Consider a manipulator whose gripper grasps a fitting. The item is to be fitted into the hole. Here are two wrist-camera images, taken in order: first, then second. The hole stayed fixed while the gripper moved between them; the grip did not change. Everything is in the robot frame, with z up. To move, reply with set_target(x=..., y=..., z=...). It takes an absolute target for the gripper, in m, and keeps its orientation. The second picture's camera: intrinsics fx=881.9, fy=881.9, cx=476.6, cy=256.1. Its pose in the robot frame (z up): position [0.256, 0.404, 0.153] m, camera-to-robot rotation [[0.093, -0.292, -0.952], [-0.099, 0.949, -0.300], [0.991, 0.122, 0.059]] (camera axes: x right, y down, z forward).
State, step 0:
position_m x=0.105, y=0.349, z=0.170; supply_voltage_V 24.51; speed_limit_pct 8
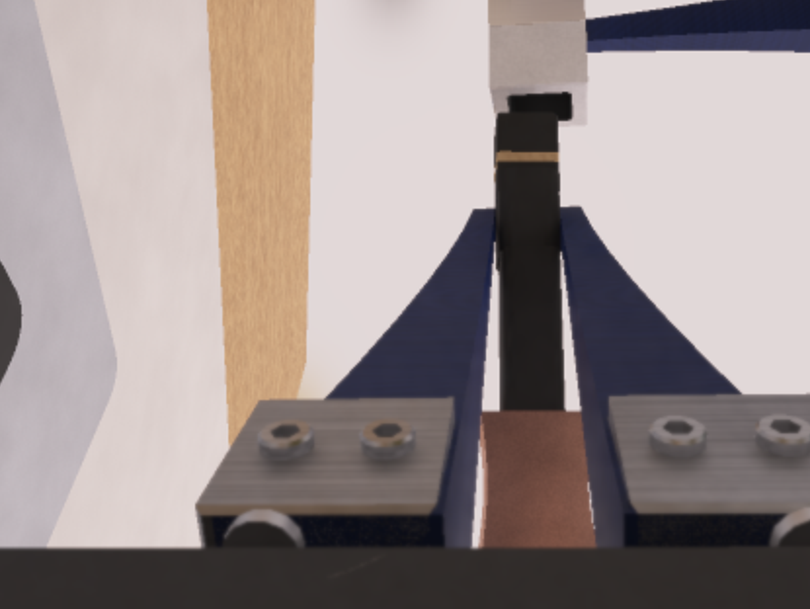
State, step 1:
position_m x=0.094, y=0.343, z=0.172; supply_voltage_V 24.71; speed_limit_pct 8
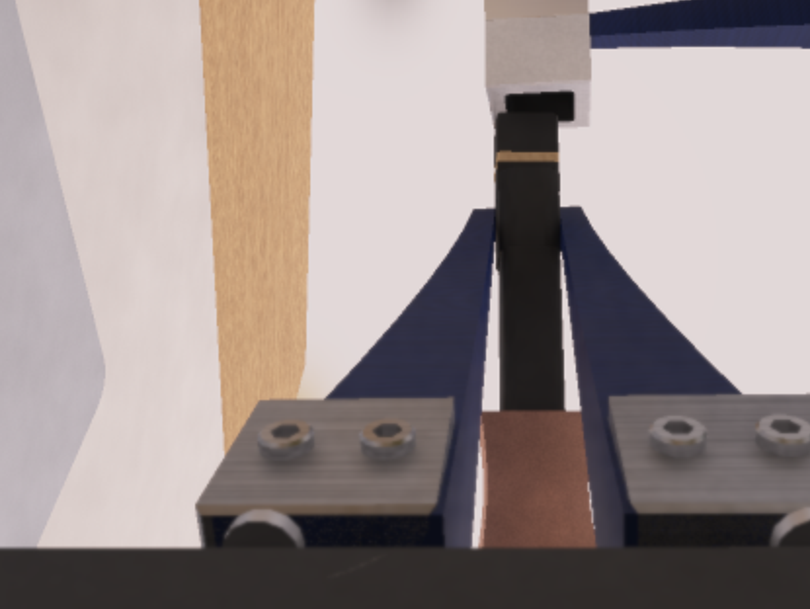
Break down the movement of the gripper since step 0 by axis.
x=-0.011, y=-0.006, z=0.002

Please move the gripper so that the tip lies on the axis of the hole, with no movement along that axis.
set_target(x=0.101, y=0.343, z=0.174)

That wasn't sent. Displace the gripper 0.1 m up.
set_target(x=0.094, y=0.343, z=0.272)
